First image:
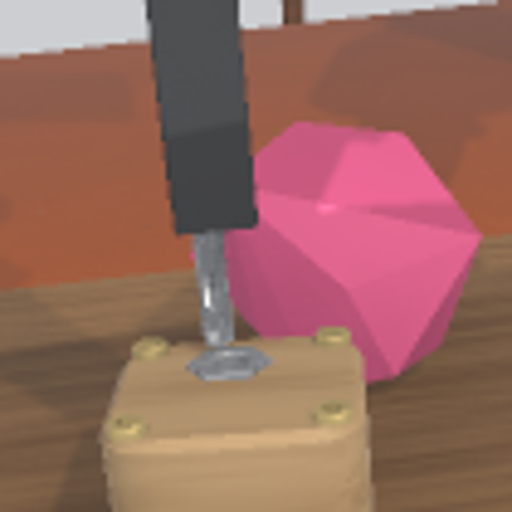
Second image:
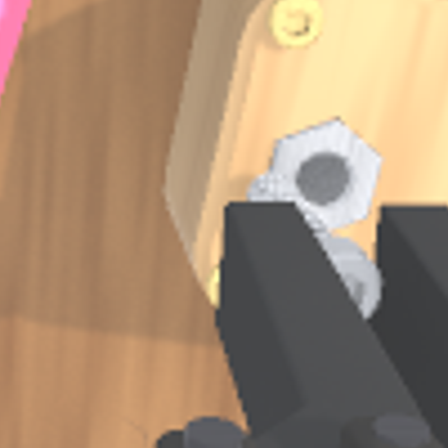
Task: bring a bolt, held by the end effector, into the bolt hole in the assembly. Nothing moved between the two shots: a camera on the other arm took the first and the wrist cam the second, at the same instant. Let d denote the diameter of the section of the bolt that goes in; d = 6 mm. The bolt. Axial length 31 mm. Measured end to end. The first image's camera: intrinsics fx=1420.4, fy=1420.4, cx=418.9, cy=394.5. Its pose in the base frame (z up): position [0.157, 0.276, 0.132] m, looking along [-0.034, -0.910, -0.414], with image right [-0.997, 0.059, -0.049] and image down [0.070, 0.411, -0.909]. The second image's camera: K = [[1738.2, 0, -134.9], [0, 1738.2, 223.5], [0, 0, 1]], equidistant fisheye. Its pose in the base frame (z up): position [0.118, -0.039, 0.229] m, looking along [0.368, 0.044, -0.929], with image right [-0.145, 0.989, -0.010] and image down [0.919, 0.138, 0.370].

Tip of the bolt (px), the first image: x=219, y=339
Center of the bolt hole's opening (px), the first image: x=228, y=359
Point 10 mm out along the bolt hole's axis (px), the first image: x=223, y=310
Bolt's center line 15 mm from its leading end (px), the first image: x=211, y=267
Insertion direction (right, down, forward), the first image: [0.05, 0.91, 0.41]
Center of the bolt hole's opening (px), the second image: x=324, y=181
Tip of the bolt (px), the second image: x=269, y=193
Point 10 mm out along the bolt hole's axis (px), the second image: x=343, y=210
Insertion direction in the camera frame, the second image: [0.01, -0.37, 0.93]
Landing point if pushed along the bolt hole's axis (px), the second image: x=267, y=189
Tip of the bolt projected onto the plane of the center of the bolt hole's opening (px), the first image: x=220, y=346
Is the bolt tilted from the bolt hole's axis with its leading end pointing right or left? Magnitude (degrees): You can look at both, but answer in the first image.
0°
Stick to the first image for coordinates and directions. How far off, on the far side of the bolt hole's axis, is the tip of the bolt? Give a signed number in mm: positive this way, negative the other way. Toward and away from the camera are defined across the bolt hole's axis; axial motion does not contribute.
+7.3
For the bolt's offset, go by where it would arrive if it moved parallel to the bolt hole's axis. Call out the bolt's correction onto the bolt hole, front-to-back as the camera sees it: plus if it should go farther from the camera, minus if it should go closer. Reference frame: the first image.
-7.3 mm
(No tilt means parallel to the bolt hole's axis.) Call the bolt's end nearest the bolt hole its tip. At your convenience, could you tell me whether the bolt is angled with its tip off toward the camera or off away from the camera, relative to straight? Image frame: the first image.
Away
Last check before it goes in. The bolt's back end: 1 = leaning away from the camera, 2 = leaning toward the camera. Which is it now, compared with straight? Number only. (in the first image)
2
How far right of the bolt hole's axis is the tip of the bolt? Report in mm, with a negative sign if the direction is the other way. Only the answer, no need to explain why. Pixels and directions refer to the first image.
-1.4
